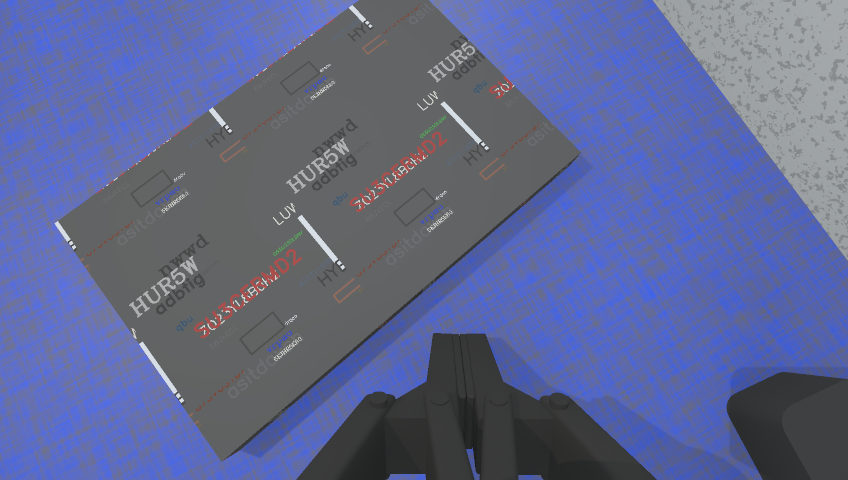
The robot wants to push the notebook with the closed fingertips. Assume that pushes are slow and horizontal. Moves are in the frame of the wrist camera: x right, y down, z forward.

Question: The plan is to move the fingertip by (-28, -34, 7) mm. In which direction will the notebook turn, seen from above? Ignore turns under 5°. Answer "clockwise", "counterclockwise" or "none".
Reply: none
